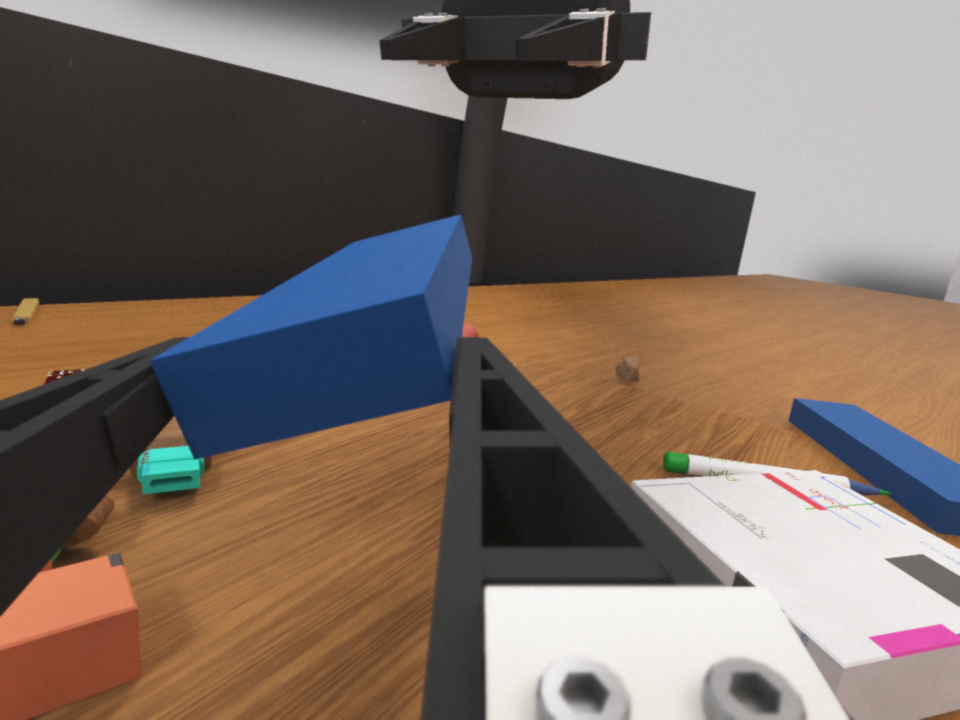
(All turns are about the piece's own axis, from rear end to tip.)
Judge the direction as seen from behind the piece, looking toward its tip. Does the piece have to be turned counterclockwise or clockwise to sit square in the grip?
Clockwise
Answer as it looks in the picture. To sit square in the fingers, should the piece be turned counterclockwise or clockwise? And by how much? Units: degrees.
14° clockwise
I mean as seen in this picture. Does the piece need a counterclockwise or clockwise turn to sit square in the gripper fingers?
Clockwise
